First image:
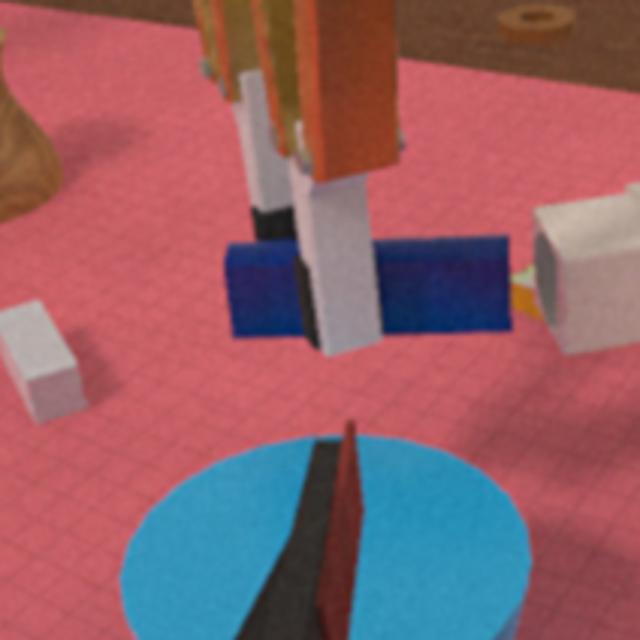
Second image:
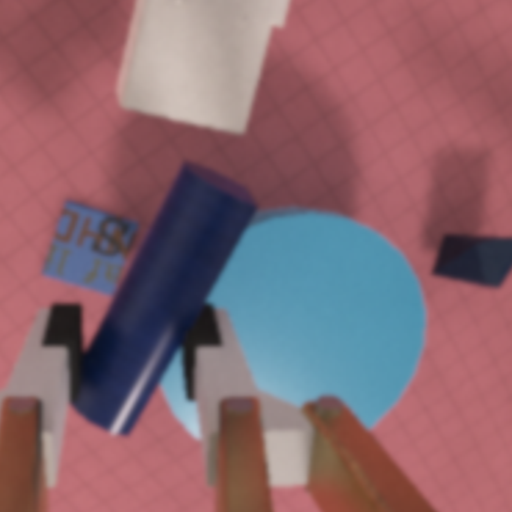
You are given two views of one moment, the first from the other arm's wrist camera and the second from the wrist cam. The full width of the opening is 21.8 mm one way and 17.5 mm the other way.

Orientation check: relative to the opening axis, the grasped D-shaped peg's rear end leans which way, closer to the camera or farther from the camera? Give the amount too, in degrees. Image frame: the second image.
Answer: Closer, 3°
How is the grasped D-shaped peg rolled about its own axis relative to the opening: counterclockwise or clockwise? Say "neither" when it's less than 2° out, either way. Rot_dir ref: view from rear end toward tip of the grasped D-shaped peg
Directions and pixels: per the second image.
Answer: Counterclockwise
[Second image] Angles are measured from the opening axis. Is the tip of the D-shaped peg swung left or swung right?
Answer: It's swung right.
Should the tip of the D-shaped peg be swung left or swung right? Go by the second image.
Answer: It should be swung left.
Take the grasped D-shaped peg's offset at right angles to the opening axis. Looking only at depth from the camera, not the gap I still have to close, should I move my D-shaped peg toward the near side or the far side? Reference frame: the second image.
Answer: Toward the far side.
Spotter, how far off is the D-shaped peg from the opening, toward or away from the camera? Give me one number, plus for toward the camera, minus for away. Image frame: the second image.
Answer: +5.9 mm
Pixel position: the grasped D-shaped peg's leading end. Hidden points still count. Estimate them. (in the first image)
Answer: [511, 283]
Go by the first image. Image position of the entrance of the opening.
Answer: [548, 281]
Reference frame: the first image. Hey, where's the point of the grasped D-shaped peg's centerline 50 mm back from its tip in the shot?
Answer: [262, 290]
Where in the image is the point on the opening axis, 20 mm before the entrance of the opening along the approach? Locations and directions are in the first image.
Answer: [456, 296]
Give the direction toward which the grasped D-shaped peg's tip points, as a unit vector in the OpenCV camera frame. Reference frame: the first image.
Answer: [1.00, -0.04, -0.04]
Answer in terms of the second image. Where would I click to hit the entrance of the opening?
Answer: [176, 111]
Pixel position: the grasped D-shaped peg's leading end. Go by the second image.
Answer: [227, 184]
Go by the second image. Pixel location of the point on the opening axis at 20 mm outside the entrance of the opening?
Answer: [154, 202]
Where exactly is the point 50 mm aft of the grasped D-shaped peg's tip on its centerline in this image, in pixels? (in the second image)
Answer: [118, 385]
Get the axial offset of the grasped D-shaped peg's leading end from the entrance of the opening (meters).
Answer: 0.0110 m
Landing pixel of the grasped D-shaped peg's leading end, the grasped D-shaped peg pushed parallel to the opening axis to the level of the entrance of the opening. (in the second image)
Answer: [241, 131]
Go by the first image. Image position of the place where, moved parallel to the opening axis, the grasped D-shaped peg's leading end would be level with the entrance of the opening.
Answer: [564, 274]
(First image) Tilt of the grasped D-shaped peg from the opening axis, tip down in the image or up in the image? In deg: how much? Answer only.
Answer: Down, 7°
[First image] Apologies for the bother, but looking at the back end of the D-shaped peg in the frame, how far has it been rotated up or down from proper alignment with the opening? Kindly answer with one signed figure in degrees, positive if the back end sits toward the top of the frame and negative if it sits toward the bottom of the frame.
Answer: +7°
